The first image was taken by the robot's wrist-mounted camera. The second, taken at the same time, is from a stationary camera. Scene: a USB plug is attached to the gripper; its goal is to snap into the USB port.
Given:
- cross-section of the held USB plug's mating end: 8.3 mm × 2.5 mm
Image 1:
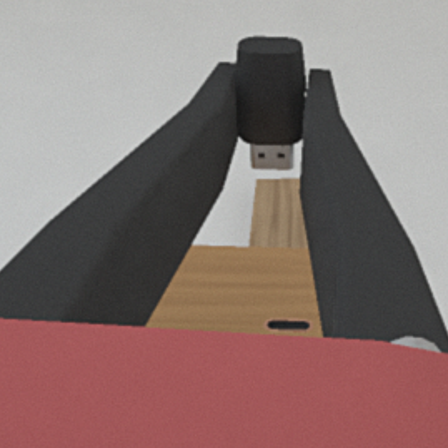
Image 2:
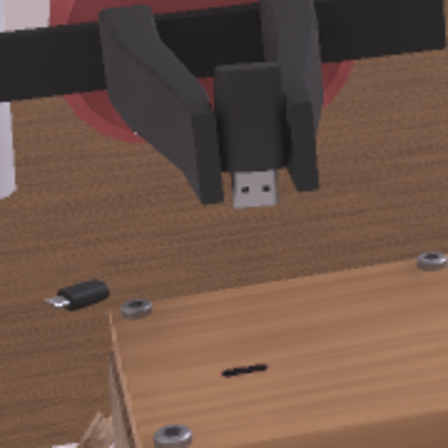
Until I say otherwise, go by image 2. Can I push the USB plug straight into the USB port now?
No. Tilt the USB plug's tail end 2.3° left and 5.5° toward the camera, pivoting on its tip. Turn it 3.3° counterclockwise, as seen from its tail end. Move the USB plug 5.2 mm left and 3.6 mm away from the camera. Then push it straight in.
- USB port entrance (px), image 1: (288, 325)
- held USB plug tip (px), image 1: (272, 167)
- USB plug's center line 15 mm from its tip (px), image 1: (270, 96)
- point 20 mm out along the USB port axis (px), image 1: (293, 240)
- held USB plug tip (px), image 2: (256, 205)
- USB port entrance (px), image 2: (244, 370)
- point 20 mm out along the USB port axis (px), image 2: (233, 271)
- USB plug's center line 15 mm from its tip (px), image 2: (250, 123)
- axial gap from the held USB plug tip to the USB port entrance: 33.4 mm
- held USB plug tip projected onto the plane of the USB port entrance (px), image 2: (273, 375)
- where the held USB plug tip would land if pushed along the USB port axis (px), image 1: (265, 311)
